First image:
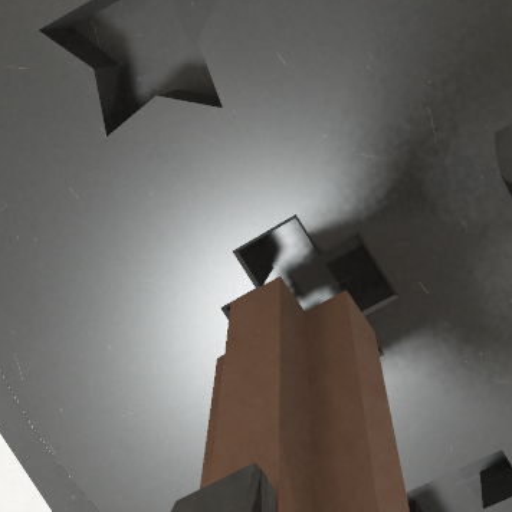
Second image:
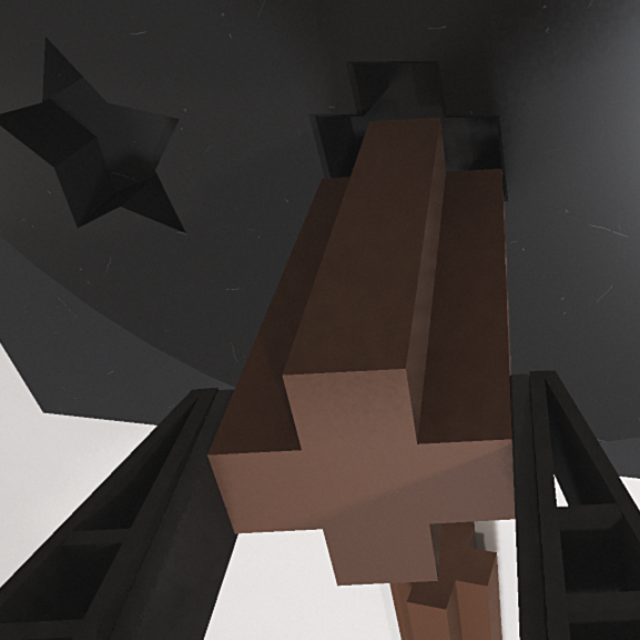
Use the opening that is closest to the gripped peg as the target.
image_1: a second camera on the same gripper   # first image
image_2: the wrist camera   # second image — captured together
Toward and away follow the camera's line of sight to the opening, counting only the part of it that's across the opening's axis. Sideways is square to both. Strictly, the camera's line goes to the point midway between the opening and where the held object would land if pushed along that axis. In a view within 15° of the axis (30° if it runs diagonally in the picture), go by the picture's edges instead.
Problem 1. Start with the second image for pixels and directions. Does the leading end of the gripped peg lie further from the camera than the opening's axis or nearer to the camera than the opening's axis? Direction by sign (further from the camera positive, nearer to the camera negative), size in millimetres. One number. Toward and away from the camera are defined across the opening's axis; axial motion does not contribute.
+0.4

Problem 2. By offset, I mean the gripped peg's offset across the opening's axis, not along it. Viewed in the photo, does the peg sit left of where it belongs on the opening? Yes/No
No

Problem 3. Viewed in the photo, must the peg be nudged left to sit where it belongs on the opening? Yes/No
Yes

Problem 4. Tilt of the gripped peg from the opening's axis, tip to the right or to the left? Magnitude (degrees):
left, 9°

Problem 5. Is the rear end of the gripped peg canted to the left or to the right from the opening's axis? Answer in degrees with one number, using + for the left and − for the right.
-9

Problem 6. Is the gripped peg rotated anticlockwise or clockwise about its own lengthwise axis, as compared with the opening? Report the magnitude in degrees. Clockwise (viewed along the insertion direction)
clockwise, 2°

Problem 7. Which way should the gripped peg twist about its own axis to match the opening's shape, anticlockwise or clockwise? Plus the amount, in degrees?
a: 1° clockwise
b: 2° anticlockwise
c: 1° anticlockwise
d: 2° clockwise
b

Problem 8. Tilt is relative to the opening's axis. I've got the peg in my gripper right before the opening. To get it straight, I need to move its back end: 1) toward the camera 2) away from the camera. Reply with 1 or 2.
2

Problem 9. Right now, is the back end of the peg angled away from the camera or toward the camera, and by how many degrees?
Toward the camera, 12 degrees
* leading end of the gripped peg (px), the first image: (295,345)
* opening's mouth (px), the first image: (307,302)
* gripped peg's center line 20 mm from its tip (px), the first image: (297,409)
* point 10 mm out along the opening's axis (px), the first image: (299,320)
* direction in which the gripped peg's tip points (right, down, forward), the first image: [0.00, -0.36, 0.93]
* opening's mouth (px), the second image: (409,158)
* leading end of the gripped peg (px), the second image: (415,204)
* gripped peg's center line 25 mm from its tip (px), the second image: (403,278)
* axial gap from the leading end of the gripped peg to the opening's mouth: 10.3 mm
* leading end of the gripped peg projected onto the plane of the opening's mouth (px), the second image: (433,176)
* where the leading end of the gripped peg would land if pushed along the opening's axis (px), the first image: (303,325)

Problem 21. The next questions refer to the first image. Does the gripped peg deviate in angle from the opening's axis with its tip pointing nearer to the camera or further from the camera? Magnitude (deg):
nearer, 6°

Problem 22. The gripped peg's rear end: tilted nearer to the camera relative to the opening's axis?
no
